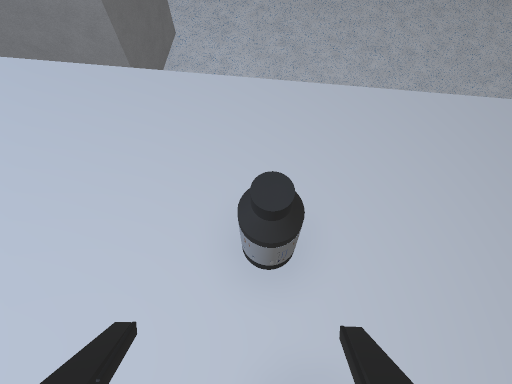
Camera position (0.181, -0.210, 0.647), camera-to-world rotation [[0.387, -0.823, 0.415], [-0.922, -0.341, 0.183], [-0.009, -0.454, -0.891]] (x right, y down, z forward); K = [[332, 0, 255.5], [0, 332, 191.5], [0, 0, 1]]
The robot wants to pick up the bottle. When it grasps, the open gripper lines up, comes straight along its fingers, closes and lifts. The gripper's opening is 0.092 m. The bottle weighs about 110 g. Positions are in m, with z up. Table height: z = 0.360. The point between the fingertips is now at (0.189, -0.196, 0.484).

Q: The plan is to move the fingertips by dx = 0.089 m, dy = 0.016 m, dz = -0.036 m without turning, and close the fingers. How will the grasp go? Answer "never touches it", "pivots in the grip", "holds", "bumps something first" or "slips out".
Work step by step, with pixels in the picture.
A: Open fingertips: (204, 191) and (342, 193)
Their height above the table: 0.088 m
Way in: clear.
The fingers overlap it by 0.023 m from their tips.
Width at the pads: 0.027 m
Once gripped, the pads press on it head-on.
Weight: about 110 g
Center of mass: (269, 225)
The pads can hold that.
Answer: holds
